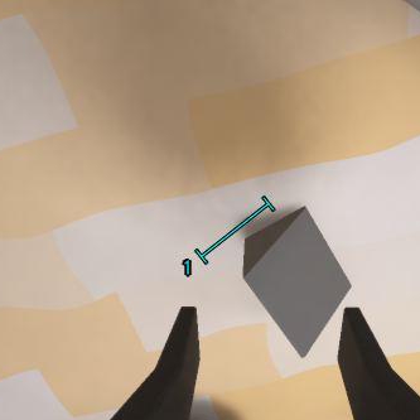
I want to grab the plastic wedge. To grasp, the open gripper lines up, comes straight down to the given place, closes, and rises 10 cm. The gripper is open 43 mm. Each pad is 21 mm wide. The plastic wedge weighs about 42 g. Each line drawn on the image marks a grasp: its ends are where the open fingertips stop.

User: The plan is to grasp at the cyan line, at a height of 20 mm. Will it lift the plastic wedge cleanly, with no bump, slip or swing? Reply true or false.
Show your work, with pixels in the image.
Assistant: Open fingertips: (201, 256) and (268, 203)
Way in: clear.
Between the pads: nothing. They close 3 mm to the side of it.
Answer: false
